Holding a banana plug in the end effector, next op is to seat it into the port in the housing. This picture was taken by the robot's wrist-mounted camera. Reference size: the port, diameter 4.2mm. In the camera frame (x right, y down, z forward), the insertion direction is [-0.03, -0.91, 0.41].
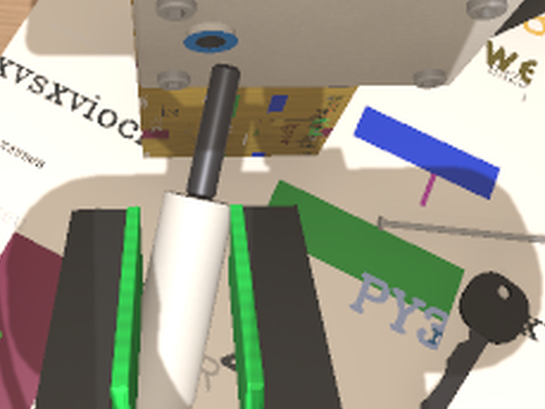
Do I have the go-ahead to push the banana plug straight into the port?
No. Tilt the banana plug's back end 14° right and 15° to the near side, pivoting on its leading end. Shift the banana plug 2.1 mm left. Then slide it straight in.
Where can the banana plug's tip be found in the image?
(227, 66)
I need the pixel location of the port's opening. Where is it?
(210, 41)
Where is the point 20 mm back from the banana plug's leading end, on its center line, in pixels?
(196, 213)
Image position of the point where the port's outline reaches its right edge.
(226, 41)
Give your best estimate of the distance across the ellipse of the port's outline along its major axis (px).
31
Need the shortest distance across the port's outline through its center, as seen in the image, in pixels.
13
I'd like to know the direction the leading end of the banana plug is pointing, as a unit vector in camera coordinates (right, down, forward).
[0.21, -0.97, 0.15]
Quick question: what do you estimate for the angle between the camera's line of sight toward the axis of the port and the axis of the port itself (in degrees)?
66
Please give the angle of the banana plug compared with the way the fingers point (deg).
58
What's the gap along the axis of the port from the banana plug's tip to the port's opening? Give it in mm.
3.7 mm
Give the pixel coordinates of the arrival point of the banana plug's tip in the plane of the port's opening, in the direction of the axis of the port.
(226, 40)
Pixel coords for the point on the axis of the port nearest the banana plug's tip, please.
(211, 67)
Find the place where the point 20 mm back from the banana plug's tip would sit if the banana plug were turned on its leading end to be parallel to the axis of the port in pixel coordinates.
(233, 213)
